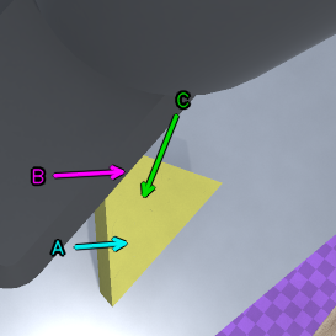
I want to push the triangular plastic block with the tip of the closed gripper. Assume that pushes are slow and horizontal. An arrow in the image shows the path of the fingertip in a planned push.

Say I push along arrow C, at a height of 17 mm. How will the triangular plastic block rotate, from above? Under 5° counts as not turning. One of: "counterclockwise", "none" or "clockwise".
none
